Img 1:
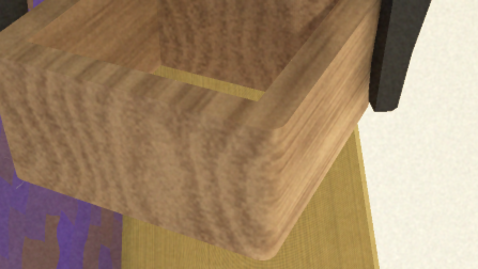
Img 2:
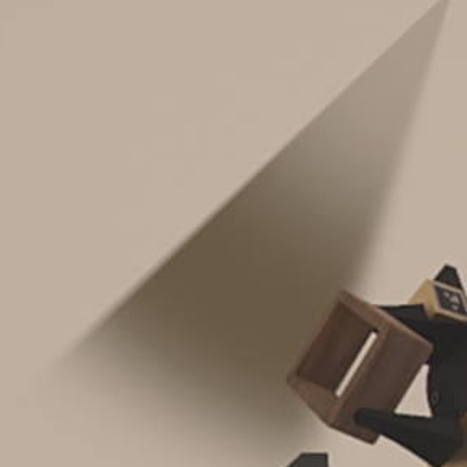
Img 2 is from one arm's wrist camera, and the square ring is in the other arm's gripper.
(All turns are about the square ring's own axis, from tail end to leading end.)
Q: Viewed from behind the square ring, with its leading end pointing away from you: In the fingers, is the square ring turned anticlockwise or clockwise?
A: clockwise

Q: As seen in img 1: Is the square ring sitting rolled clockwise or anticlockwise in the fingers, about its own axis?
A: clockwise

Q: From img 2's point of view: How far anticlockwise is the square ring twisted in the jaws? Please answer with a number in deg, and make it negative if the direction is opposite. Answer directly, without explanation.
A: 28
